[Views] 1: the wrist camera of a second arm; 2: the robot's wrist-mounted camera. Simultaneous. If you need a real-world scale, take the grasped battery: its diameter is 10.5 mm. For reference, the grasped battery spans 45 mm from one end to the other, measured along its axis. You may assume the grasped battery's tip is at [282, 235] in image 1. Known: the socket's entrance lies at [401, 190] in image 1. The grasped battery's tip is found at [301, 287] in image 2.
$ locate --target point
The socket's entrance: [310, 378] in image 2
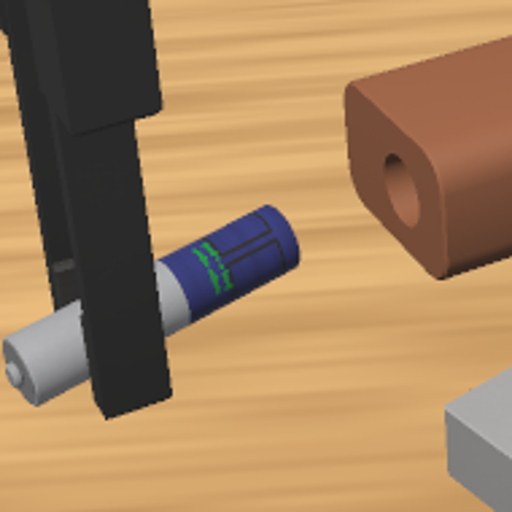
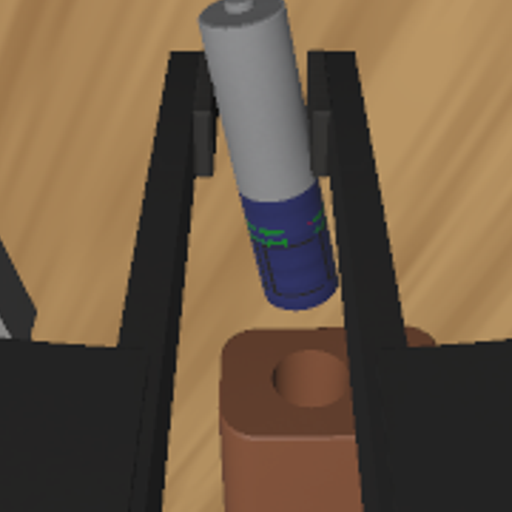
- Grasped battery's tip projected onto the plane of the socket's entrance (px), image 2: [298, 378]
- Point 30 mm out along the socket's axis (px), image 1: [222, 246]
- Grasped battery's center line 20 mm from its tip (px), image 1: [168, 295]
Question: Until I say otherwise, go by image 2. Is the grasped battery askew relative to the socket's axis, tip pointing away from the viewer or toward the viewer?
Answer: Toward
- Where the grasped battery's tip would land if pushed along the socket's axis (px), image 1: [407, 196]
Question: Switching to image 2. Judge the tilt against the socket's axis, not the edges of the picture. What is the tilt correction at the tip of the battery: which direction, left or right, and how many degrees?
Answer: Left, 11°
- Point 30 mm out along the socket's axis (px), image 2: [318, 241]
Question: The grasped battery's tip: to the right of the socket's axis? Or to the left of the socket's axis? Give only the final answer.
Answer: Left
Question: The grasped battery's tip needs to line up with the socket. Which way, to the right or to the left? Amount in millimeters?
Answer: Right, 2.0 mm
